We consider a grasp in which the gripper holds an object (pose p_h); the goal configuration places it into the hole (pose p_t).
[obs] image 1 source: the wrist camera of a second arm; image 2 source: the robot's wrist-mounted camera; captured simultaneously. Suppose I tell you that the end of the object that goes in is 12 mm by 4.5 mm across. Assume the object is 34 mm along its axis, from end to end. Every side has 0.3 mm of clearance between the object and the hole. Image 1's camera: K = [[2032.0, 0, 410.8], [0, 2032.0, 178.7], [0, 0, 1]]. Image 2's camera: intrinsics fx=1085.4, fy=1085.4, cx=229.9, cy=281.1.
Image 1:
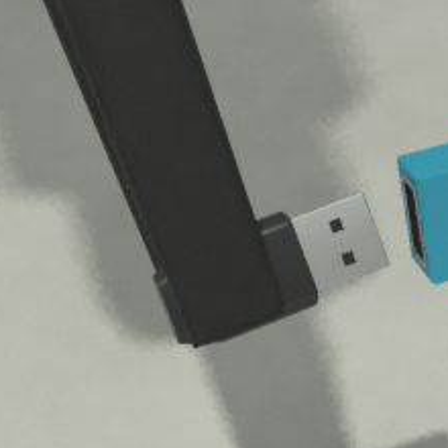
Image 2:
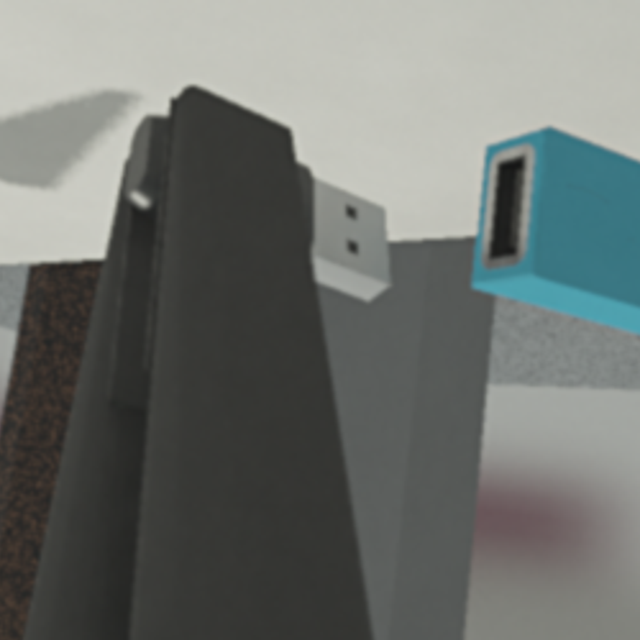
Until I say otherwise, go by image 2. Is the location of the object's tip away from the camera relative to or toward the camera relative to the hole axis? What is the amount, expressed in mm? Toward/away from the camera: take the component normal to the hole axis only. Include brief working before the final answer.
Image 2: tip at (378, 254), hole at (507, 207)
Image 1: tip at (374, 228), hole at (414, 220)
Let g be the gap along the axis, d the offset away from image 2's camera, and s the offset downward in image 2
s ≈ 10.1 mm
In image 2 it looks 12.9 mm out along the axis: 0.77 g + 0.64 d - 0.03 s = 12.9
In image 1 it looks 6.1 mm out along the axis: 0.97 g - 0.16 d - 0.16 s = 6.1
Solving: g = 9.5 mm, d = 9.2 mm
Answer: Away, 9.2 mm
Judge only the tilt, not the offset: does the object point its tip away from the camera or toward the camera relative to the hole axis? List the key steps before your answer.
Tip at (378, 254)
30 mm back along its center line: (166, 167)
If it were straight, that would be at (164, 193)
The difference has a component of 6.5 px away from the camera
At about 3.41 px/mm, that's 6.5 / 3.41 = 1.9 mm
Its rear end leans asin(1.9 / 30) = 4° that way, so its tip points toward the camera
Answer: Toward
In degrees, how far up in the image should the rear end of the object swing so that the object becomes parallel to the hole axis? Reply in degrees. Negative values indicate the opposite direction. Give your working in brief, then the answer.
Tip at (378, 254)
30 mm back along its center line: (166, 167)
If it were straight, that would be at (164, 193)
The difference has a component of 25.3 px up in the image
At about 8.88 px/mm, that's 25.3 / 8.88 = 2.8 mm
Its rear end leans asin(2.8 / 30) = 5° that way, so its tip points down in the image
Answer: -5
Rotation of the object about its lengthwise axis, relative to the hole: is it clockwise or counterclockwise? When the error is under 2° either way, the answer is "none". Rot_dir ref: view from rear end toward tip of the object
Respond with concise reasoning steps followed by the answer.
Across its tip, its midline runs from (376, 216) to (380, 293)
Matched to the hole, that would run from (387, 209) to (368, 299)
So it's rolled about 23° counterclockwise
Answer: Counterclockwise
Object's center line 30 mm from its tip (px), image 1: (189, 300)
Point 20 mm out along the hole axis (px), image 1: (294, 252)
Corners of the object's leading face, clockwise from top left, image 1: (357, 191), (363, 191), (391, 265), (385, 264)
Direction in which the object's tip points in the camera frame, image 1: [0.91, -0.35, 0.21]
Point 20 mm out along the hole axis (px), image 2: (374, 163)
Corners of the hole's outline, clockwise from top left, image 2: (497, 161), (527, 153), (518, 255), (488, 260)
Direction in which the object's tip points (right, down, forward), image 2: [0.86, 0.32, 0.41]
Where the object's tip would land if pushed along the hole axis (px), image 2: (436, 270)
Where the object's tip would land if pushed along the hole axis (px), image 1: (432, 212)
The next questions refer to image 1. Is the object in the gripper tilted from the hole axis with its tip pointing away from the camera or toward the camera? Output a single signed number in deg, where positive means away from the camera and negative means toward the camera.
-1
